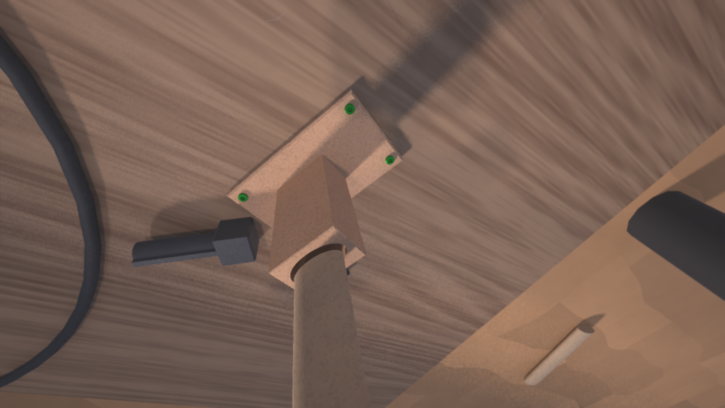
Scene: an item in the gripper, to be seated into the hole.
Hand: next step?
It's lined up and straight, so push it straight in.
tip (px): (318, 267)
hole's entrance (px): (318, 264)
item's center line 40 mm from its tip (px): (327, 390)
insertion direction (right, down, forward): [-0.18, -0.55, 0.82]
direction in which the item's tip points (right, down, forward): [-0.18, -0.55, 0.82]
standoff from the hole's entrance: 2 mm
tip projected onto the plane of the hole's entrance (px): (318, 264)
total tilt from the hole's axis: 0°
